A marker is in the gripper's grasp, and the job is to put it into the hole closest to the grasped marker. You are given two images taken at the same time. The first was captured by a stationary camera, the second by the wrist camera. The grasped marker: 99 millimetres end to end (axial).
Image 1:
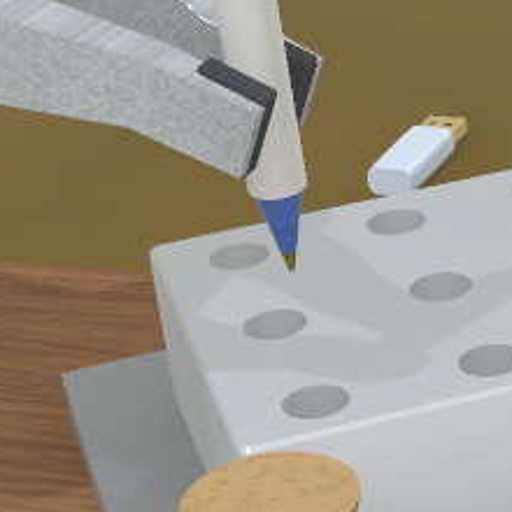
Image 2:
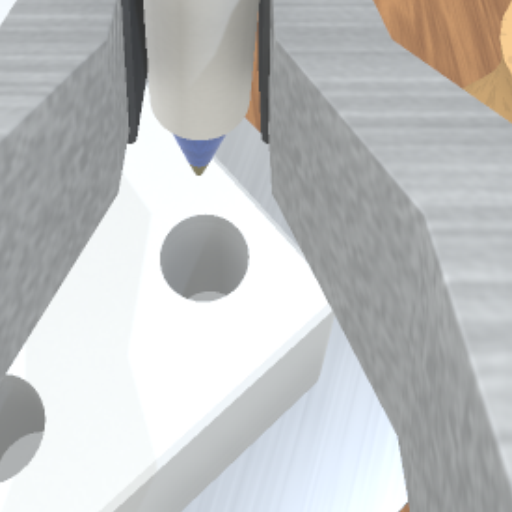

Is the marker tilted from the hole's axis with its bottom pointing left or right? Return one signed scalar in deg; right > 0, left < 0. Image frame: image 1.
1
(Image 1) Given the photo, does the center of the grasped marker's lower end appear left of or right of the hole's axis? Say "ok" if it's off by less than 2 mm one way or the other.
ok
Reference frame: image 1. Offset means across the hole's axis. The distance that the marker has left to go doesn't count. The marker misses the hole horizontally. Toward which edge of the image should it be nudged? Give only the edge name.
right
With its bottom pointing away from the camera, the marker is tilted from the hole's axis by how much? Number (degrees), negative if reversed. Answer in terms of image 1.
2
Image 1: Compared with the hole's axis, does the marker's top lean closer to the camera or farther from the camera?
closer
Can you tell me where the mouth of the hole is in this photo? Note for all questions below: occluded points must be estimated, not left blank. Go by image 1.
(315, 401)
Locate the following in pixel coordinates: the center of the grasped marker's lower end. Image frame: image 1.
(291, 269)
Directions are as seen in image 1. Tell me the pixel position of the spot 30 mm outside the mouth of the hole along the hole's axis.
(295, 268)
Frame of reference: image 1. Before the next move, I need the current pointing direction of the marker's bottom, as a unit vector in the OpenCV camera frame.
[0.09, 0.86, 0.51]
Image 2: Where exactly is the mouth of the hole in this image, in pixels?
(204, 256)
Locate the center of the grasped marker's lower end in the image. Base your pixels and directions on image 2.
(198, 171)
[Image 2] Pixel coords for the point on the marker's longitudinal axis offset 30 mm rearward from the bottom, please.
(200, 34)
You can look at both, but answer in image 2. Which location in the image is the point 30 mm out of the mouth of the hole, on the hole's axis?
(198, 164)
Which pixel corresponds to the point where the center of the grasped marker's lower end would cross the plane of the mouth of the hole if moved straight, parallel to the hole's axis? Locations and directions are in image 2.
(204, 261)
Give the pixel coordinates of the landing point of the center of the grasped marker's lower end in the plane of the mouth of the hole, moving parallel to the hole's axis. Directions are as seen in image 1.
(312, 401)
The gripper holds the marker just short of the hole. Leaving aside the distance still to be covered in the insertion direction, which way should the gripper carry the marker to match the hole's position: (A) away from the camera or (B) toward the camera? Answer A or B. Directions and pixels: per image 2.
A
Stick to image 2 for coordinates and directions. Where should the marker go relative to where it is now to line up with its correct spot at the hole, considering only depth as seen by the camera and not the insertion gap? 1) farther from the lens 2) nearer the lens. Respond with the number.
1
